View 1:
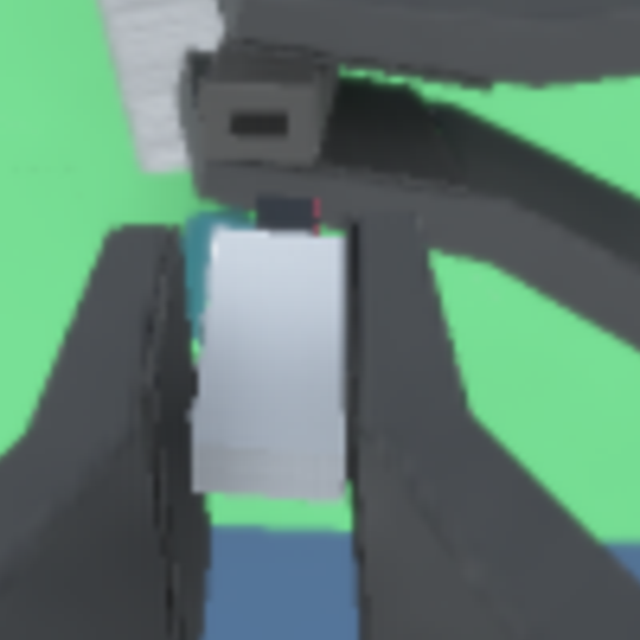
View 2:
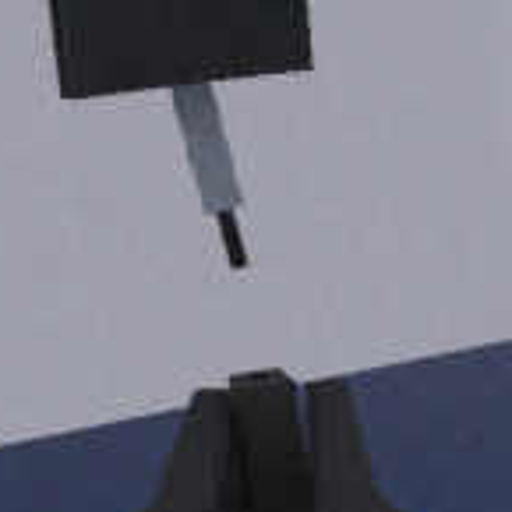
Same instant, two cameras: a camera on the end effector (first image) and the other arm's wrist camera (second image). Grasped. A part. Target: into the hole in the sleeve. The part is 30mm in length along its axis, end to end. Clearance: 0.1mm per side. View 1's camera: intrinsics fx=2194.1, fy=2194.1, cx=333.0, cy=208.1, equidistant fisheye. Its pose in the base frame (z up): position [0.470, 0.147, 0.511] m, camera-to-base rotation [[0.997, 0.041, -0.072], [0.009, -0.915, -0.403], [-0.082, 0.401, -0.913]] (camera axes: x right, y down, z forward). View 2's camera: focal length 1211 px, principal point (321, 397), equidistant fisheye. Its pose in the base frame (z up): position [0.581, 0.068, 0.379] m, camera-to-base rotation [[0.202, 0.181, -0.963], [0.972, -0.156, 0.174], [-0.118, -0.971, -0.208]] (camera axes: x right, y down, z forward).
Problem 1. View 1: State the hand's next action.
Swing the part's tail end 6.4 deg left and 7.2 deg to the near side, pivoting on its tip. Twist it 4.3 deg counterclockwise, as seen from its tail end. Move the part 4.0 mm left. Then push it straight in.
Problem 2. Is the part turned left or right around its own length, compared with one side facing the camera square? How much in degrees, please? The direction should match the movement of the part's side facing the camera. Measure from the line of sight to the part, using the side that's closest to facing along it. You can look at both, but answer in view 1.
Unclear from this view: somewhere between 12.0 deg left and 16.0 deg right. A closer look or another angle would help.
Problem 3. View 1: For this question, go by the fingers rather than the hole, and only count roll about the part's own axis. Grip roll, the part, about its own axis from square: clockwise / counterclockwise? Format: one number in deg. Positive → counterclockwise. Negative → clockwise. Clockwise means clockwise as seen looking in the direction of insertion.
-7.7
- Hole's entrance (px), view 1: (257, 124)
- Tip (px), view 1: (288, 207)
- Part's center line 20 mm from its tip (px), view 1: (275, 373)
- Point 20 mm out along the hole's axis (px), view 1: (220, 230)
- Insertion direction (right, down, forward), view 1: [0.10, -0.40, 0.91]
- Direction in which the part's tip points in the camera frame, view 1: [0.02, -0.54, 0.84]
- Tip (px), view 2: (239, 265)
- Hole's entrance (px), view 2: (260, 376)
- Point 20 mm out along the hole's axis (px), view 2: (236, 195)
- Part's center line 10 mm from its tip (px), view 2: (213, 173)
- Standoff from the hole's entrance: 12.8 mm
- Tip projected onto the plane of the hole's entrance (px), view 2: (254, 383)
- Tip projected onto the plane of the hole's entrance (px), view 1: (307, 141)
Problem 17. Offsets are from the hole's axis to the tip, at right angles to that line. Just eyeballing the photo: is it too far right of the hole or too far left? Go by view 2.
It's too far left.
